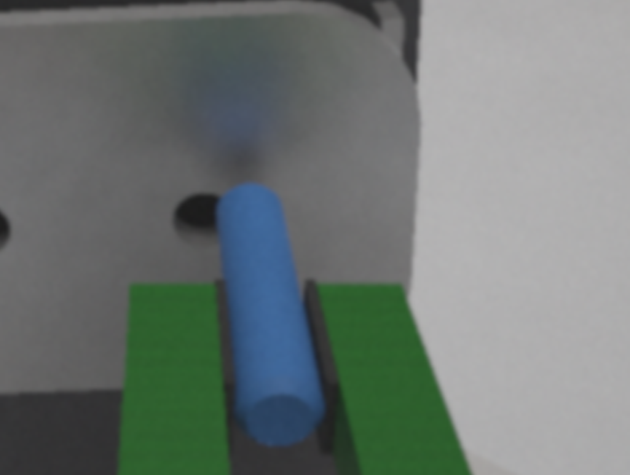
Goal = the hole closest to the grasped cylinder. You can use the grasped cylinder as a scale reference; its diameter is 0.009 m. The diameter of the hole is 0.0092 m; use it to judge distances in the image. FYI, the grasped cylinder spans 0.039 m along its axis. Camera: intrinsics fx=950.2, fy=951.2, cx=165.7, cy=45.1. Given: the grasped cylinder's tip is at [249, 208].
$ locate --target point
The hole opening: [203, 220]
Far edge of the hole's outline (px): [207, 246]
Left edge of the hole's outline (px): [172, 223]
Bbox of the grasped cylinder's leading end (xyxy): [224, 187, 273, 228]
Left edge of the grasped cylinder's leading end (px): [224, 210]
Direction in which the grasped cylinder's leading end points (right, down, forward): [0.00, -0.39, 0.92]
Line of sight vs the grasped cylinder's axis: 32.7 degrees
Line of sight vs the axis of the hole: 33.1 degrees
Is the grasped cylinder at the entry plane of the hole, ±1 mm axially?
No
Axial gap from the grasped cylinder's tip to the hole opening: 6 mm
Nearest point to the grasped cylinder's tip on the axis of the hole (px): [205, 244]
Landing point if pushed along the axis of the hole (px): [245, 185]
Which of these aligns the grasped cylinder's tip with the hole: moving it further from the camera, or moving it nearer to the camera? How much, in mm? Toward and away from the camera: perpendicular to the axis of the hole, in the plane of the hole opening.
Further, 5 mm
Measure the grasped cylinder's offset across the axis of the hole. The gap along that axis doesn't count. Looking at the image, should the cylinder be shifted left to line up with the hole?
Yes
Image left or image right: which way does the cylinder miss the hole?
Image right
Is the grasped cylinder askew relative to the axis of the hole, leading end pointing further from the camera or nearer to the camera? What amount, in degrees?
0.0 degrees
